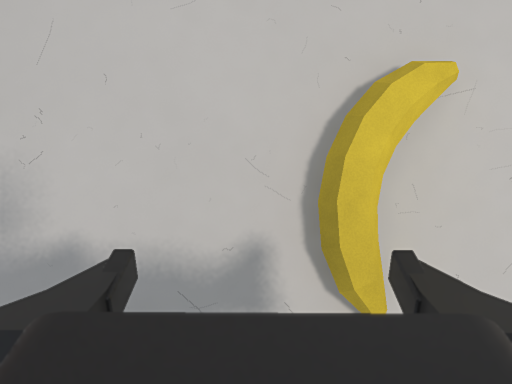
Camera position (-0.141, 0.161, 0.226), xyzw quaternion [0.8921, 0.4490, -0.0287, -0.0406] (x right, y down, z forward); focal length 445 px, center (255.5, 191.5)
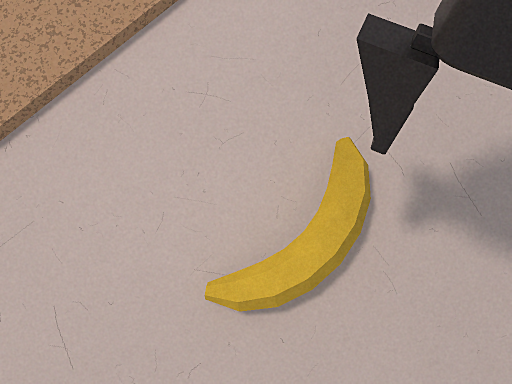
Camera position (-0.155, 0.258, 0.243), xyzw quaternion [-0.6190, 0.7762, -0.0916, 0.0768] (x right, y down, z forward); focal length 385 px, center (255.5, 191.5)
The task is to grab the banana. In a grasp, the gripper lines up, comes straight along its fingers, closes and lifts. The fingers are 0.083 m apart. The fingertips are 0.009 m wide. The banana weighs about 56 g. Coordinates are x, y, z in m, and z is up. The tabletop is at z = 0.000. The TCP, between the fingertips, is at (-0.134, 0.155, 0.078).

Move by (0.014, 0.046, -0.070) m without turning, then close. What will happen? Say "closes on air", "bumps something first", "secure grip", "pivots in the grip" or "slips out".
secure grip

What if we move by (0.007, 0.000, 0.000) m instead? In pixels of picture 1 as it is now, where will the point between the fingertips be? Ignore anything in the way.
(274, 280)

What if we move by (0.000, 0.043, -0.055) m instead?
(339, 199)

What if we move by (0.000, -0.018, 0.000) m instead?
(219, 296)

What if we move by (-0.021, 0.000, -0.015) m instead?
(227, 214)
